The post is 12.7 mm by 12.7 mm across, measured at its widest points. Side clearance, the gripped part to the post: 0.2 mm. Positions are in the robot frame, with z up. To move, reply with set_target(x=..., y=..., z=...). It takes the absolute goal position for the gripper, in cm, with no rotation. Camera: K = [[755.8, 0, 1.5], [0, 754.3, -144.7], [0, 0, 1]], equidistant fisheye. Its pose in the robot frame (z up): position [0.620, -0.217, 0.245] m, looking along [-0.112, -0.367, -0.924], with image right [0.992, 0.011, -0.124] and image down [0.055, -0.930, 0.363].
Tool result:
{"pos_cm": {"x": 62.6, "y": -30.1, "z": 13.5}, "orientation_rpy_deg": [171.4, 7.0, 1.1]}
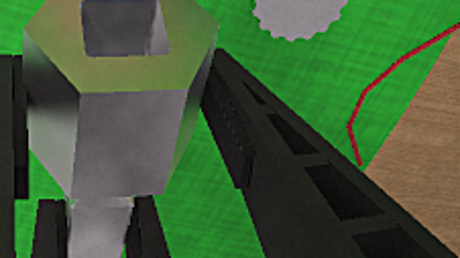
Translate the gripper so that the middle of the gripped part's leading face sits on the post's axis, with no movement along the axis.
set_target(x=62.6, y=-30.0, z=13.1)
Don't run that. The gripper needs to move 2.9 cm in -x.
set_target(x=59.7, y=-30.1, z=13.5)
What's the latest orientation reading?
[171.4, 7.0, 1.1]
